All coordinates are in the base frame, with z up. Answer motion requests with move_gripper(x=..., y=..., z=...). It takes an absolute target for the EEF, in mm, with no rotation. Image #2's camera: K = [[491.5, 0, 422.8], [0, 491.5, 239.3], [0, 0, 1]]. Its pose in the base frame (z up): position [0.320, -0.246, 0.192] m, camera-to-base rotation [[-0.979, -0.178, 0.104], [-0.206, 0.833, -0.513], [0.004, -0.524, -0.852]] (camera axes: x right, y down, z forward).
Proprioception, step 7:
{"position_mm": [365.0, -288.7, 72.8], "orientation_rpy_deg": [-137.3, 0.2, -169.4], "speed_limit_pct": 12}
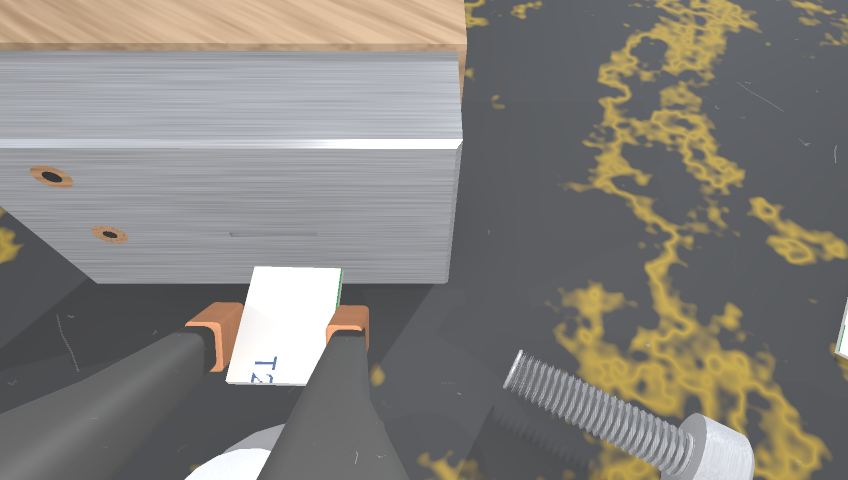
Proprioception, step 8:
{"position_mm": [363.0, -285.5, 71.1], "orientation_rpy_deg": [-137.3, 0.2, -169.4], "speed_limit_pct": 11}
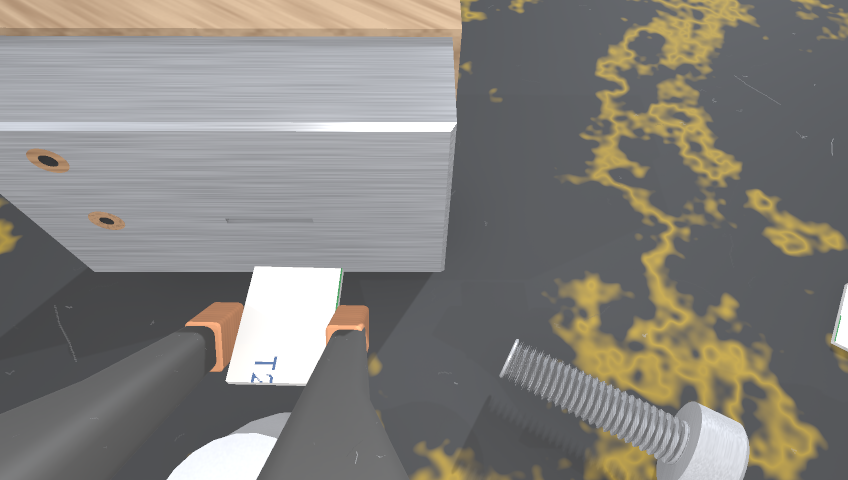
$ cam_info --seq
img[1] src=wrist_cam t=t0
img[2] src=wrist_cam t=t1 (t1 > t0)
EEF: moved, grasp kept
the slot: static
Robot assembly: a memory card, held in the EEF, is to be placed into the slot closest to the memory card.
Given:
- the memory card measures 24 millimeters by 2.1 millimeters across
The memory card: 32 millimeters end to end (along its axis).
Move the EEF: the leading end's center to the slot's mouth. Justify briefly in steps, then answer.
Now at [363.0, -285.5, 71.1]
Move by [12.2, -11.3, 3.2]
x: 363.0 + 12.2 = 375.2
y: -285.5 - 11.3 = -296.8
z: 71.1 + 3.2 = 74.3
Answer: move_gripper(x=375.2, y=-296.8, z=74.3)
